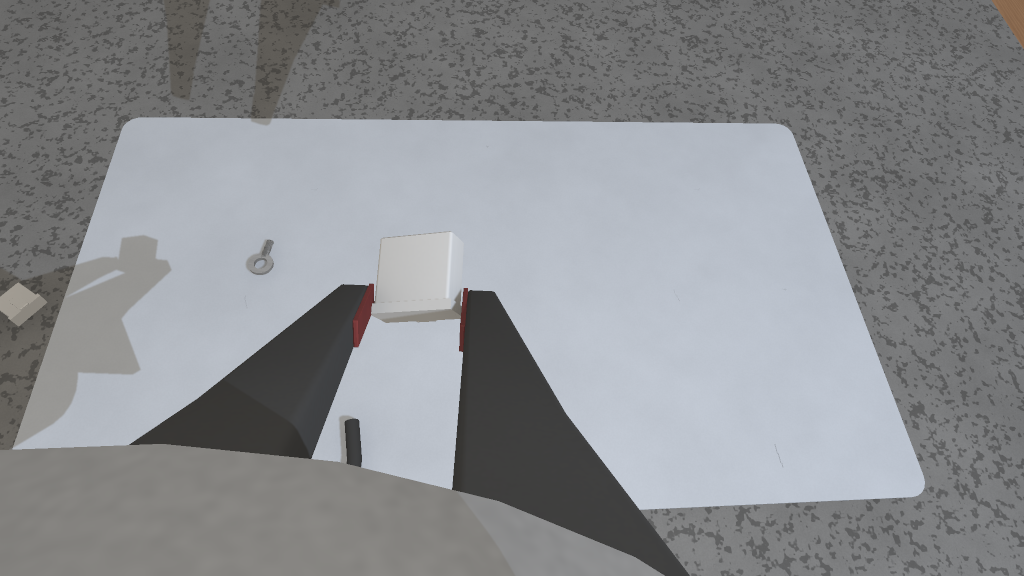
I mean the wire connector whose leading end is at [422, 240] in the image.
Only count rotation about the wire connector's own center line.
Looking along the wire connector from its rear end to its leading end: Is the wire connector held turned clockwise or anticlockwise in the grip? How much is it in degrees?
anticlockwise, 21 degrees
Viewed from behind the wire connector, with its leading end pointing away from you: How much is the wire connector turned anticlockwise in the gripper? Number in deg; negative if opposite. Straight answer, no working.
21
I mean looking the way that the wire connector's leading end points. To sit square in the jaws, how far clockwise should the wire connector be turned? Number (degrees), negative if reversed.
21
